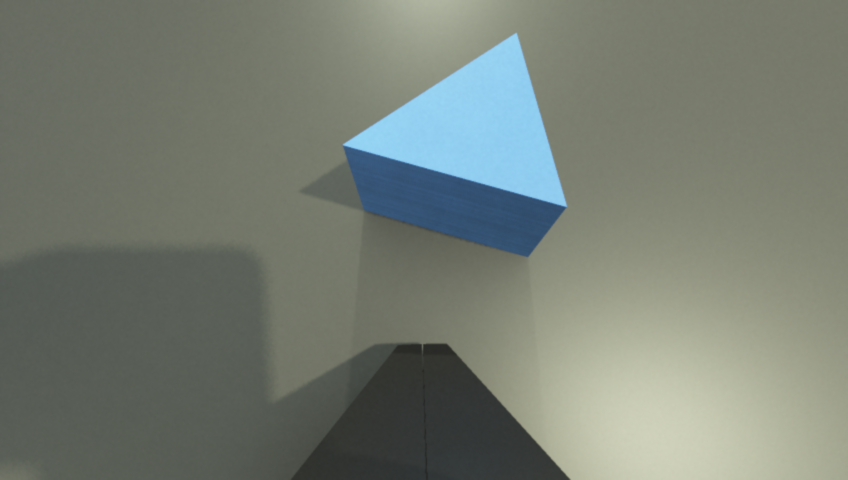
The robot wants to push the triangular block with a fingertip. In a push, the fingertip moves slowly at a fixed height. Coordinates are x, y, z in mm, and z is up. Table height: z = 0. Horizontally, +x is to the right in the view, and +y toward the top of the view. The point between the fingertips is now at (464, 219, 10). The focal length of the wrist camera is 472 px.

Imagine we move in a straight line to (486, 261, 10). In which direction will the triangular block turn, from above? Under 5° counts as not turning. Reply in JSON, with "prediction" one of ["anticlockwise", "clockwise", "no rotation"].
{"prediction": "anticlockwise"}

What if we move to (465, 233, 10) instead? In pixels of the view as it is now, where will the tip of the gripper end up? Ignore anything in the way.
(424, 288)

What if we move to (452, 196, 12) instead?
(360, 472)
